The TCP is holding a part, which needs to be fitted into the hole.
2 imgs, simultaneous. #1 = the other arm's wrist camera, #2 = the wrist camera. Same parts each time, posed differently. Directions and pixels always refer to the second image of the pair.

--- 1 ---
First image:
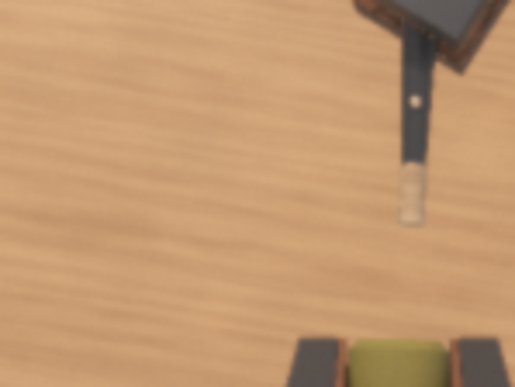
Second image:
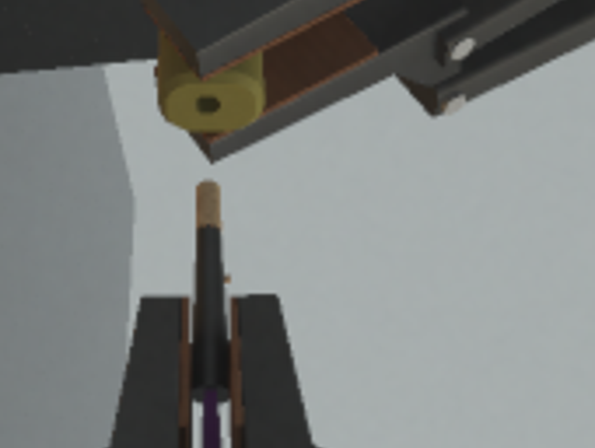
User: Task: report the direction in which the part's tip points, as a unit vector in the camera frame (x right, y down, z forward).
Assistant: [0.00, -0.85, 0.52]

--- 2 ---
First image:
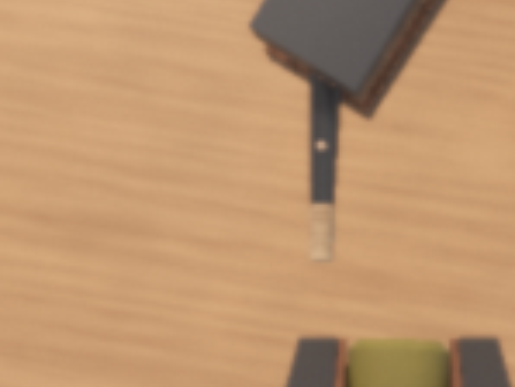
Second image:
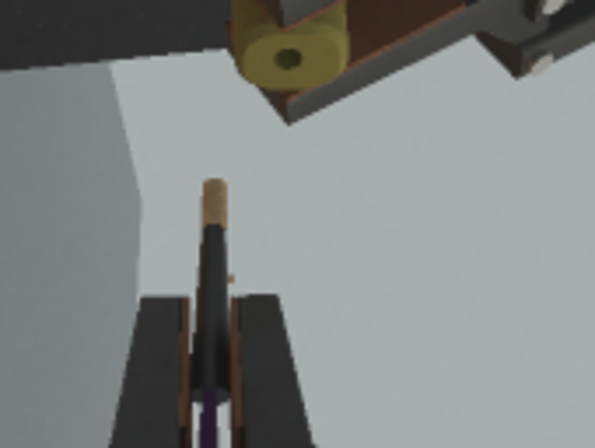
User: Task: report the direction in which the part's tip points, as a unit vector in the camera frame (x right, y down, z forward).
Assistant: [0.03, -0.87, 0.50]

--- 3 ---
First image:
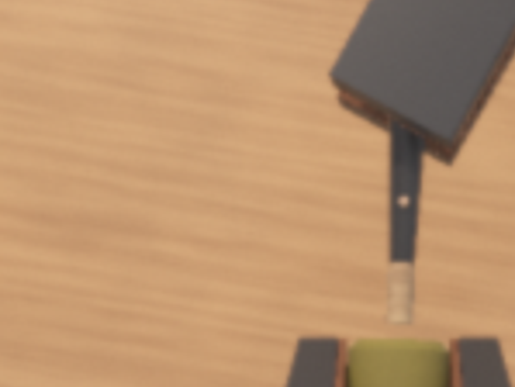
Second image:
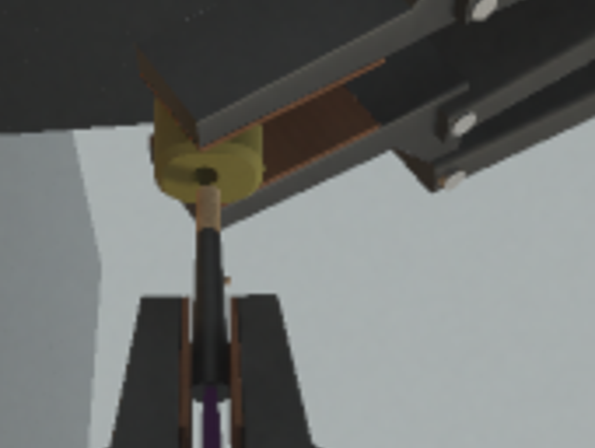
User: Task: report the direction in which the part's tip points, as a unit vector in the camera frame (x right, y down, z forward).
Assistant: [-0.01, -0.83, 0.56]

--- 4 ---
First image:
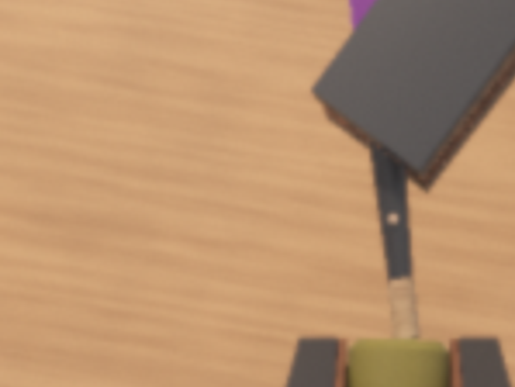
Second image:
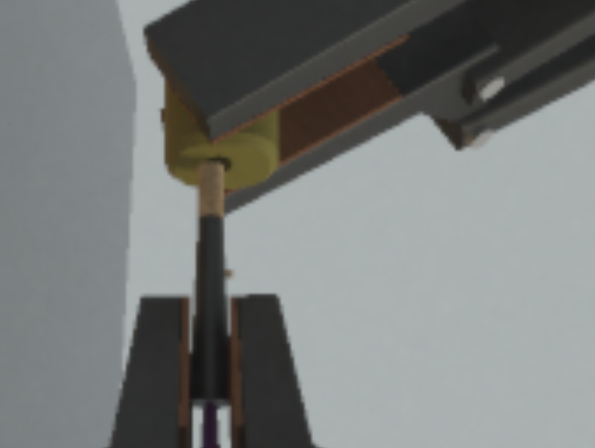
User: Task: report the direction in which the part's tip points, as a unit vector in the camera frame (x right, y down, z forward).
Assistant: [0.00, -0.95, 0.30]

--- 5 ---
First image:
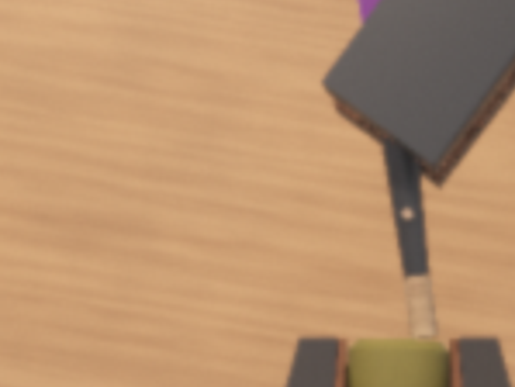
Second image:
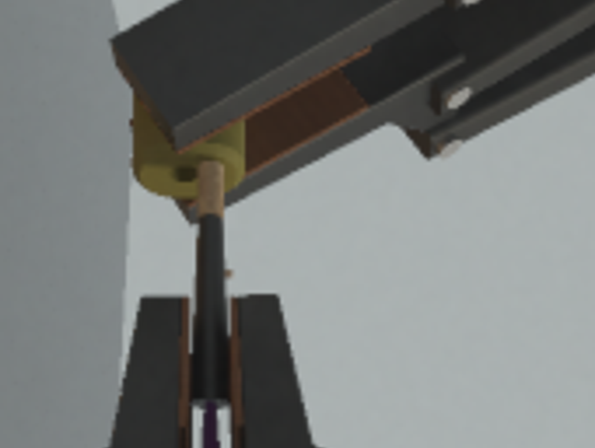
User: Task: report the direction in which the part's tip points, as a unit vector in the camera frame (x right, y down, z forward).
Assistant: [0.00, -0.96, 0.29]
